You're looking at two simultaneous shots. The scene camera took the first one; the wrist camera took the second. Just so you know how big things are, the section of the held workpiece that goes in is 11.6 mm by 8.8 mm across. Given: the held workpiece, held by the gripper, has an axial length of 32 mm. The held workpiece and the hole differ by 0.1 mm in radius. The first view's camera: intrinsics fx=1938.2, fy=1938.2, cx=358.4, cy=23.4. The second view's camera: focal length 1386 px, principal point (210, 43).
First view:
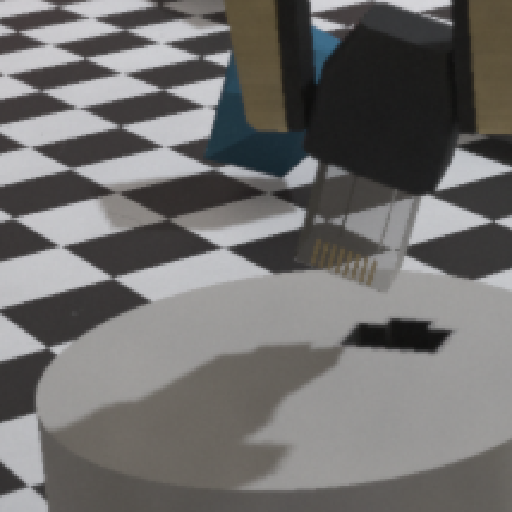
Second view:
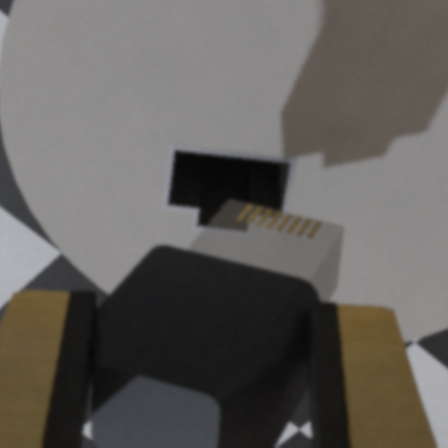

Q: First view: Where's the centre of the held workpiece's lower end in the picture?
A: (347, 264)
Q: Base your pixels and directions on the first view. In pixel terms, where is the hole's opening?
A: (396, 337)
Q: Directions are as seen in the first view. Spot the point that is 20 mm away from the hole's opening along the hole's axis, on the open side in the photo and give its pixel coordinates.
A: (385, 175)
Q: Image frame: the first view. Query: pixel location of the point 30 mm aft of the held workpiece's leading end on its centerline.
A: (407, 43)
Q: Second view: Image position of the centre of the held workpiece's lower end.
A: (283, 241)
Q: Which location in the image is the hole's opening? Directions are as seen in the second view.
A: (228, 184)
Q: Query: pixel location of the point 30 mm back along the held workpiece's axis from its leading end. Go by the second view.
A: (164, 407)
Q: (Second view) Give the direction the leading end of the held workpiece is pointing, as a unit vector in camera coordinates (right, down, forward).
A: [0.36, -0.30, 0.88]
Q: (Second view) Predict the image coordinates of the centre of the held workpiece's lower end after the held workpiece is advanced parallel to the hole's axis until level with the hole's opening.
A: (281, 190)
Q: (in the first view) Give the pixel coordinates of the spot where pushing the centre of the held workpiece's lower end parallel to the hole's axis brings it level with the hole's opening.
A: (353, 334)
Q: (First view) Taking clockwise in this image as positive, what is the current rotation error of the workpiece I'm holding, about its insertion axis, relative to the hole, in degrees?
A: -5°
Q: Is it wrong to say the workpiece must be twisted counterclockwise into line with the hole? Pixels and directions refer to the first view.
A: Yes
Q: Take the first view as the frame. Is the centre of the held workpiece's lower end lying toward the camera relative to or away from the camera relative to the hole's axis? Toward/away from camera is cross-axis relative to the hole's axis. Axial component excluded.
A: Away
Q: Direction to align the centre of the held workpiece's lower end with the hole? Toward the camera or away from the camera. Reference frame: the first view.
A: Toward
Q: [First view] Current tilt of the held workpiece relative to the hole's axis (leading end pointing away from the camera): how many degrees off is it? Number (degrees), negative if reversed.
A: 14
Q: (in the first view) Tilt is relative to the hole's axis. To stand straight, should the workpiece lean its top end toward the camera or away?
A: away
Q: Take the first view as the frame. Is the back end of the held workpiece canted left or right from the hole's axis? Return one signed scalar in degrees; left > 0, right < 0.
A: -16
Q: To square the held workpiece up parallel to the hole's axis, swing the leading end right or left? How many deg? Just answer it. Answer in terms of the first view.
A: Right, 16 degrees
